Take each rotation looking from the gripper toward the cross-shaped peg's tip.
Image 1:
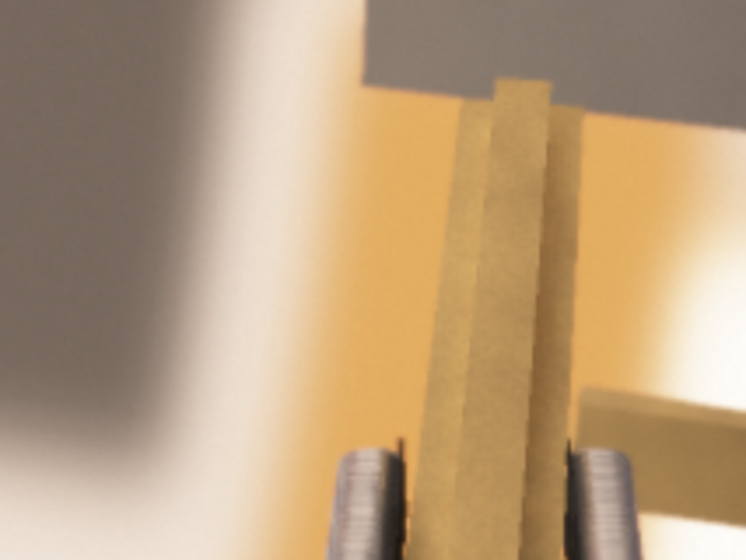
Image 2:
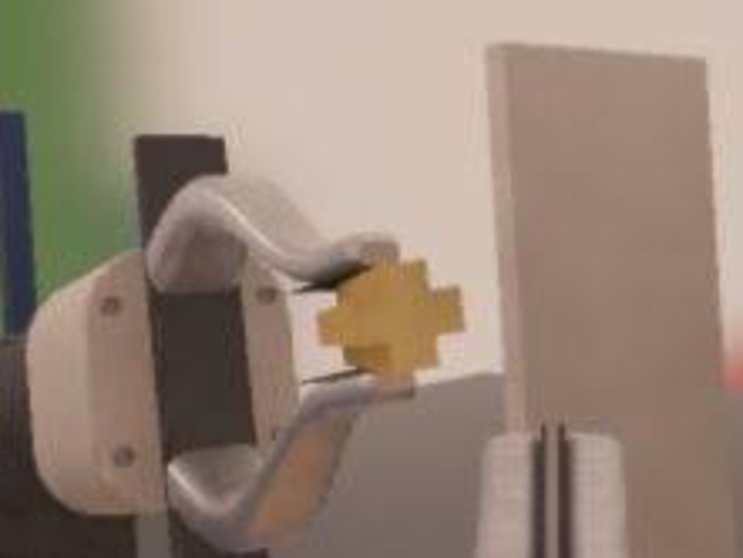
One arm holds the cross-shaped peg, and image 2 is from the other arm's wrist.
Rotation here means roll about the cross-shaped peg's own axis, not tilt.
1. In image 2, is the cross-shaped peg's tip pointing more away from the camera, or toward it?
Toward
